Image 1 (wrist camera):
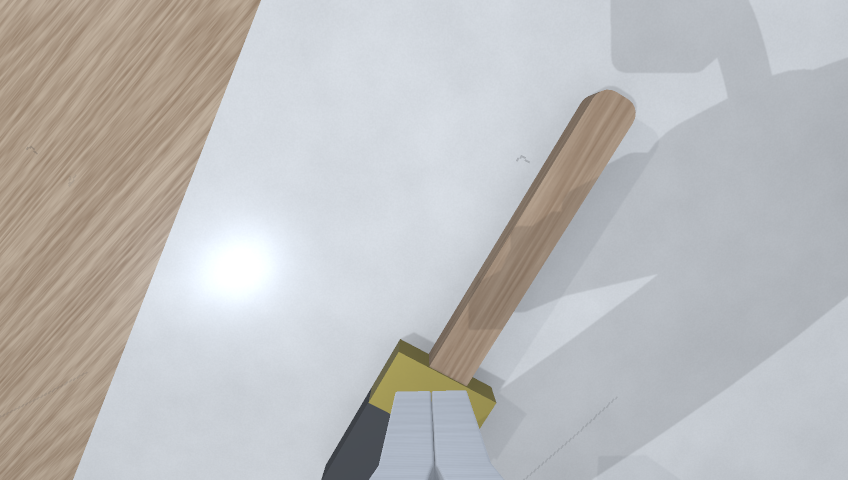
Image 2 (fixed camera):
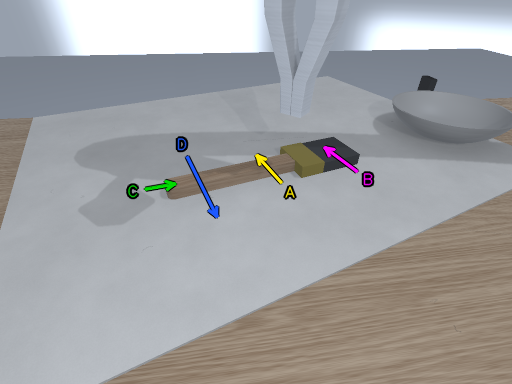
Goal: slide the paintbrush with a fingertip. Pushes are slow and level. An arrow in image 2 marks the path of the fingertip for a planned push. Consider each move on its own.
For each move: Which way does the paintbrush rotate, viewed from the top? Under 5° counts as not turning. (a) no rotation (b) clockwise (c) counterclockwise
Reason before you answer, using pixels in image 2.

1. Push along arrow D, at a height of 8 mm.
Center of mass: (284, 163)
Path: (187, 157) to (216, 216)
Looking along the push, its line passes 91 mm right of the center of mass.
Pushing on the right turns it counterclockwise.
Answer: c

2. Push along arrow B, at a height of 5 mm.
Center of mass: (284, 163)
Path: (356, 171) to (325, 147)
Looking along the push, its line passes 61 mm right of the center of mass.
Pushing on the right turns it counterclockwise.
Answer: c
